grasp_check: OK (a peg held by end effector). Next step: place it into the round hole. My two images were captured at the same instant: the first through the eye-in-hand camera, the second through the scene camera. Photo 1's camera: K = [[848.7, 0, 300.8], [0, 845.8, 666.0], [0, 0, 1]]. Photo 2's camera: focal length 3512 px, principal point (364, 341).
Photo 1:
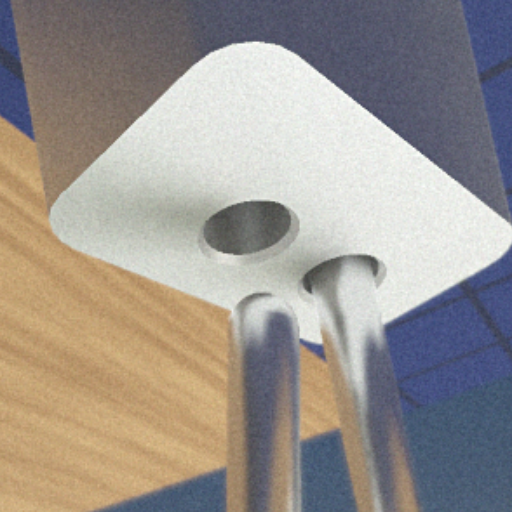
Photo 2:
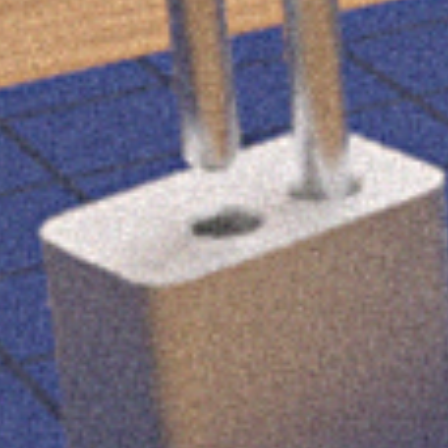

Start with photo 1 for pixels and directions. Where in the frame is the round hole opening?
(248, 234)
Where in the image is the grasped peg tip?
(263, 297)
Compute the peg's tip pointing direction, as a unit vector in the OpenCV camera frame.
[-0.01, -1.00, 0.09]
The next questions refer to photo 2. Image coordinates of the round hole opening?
(225, 222)
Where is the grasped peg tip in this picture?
(214, 168)
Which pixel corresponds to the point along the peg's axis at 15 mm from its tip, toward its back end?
(201, 61)
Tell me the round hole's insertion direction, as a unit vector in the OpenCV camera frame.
[0.07, 0.91, 0.42]
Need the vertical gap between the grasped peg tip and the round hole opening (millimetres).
7.1
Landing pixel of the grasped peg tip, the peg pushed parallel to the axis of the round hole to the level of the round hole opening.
(219, 222)
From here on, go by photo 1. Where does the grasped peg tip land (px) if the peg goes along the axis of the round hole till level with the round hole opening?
(249, 229)
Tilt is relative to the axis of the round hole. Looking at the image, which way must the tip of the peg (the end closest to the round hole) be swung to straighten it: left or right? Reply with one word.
left
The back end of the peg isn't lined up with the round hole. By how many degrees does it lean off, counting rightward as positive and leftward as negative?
-11°
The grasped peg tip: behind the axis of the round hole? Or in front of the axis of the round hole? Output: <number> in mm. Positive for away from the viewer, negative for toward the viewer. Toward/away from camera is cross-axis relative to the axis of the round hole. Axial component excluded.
-0.8
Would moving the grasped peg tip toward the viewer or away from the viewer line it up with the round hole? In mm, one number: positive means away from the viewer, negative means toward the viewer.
0.8
